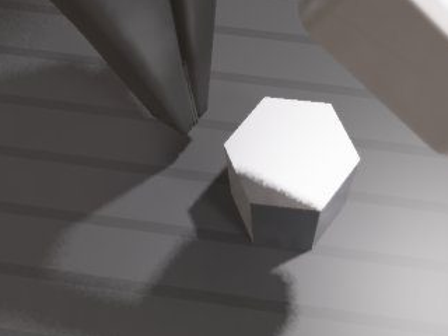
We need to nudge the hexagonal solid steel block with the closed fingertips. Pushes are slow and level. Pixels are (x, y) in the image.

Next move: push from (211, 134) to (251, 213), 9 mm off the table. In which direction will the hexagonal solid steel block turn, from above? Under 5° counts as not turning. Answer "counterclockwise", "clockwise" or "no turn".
counterclockwise
